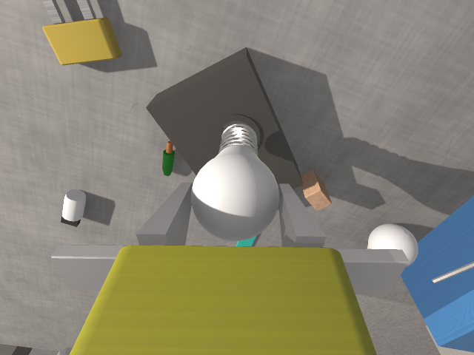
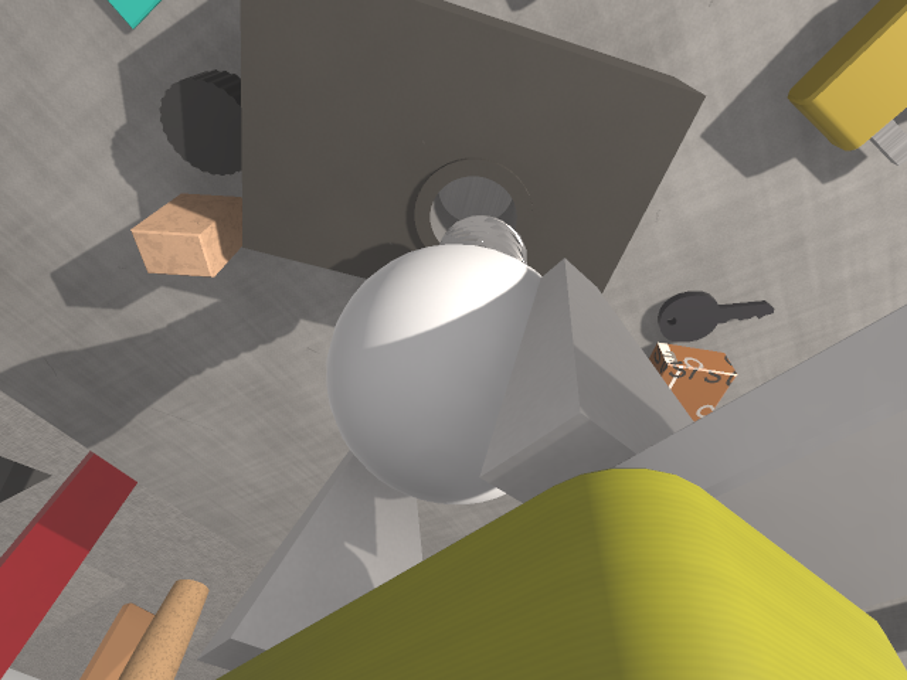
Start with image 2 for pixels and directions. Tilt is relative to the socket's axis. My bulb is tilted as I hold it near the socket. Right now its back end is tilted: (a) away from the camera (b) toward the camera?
b
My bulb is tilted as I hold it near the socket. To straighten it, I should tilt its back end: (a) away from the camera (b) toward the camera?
a
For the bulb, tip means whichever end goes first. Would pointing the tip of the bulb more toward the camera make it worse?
No
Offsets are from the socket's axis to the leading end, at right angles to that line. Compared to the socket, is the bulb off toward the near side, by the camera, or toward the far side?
Toward the far side, 5 mm.
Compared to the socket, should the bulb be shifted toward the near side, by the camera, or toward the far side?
Toward the near side, 5 mm.
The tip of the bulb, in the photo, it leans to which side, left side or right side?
right
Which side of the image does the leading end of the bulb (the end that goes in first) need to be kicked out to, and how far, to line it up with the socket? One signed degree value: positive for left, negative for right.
4°
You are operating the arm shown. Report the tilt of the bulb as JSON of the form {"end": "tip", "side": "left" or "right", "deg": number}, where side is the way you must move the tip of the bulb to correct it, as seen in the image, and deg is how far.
{"end": "tip", "side": "left", "deg": 4}
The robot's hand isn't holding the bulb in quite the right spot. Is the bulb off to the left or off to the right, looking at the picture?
It's off to the right.
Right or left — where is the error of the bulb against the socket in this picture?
Right
